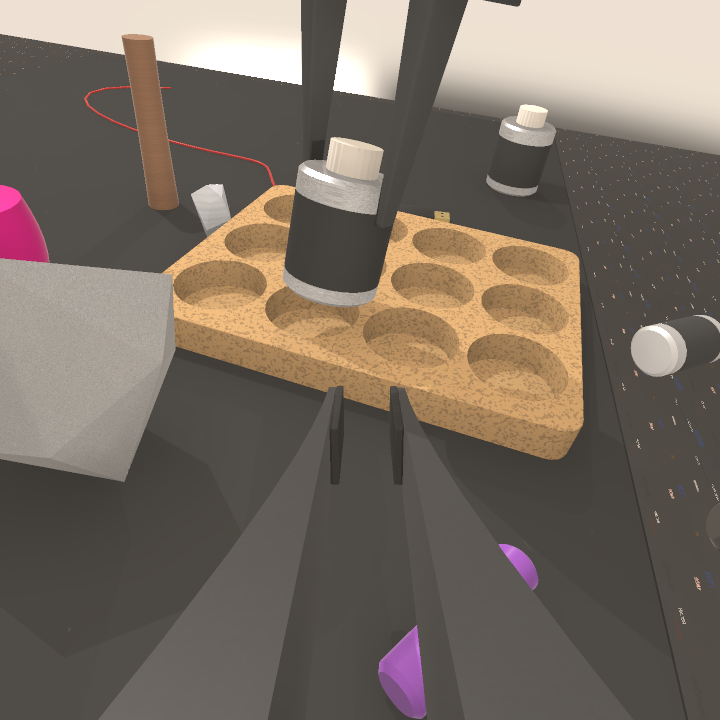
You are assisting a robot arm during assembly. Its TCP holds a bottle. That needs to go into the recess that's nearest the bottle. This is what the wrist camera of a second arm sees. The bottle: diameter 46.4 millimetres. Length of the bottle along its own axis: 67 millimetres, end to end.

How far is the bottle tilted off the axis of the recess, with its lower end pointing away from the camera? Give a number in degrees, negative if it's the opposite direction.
-10
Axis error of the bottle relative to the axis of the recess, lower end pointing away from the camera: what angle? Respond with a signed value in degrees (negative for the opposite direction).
-10
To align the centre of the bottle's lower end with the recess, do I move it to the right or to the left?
left
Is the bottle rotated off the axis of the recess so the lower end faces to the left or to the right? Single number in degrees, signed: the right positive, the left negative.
-7
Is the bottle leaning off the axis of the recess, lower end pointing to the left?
yes
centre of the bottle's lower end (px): (329, 287)
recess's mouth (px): (312, 308)
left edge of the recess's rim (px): (265, 305)
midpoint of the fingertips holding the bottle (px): (345, 203)
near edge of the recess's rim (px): (310, 337)
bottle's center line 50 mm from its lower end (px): (349, 185)
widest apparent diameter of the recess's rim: 94 px
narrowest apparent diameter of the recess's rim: 54 px
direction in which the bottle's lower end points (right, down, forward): [-0.21, 0.85, 0.49]
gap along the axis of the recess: 13.3 mm
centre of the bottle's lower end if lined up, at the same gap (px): (313, 286)
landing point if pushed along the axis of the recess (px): (327, 310)
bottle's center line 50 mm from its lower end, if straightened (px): (336, 189)
